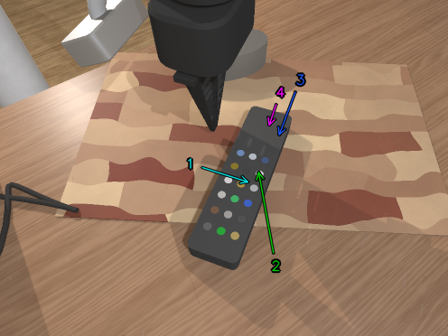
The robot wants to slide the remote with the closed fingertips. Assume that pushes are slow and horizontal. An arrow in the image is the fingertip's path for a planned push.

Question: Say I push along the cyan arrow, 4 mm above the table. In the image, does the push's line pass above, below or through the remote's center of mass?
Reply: Through it

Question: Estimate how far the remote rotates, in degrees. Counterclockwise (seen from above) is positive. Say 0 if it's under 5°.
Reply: 0
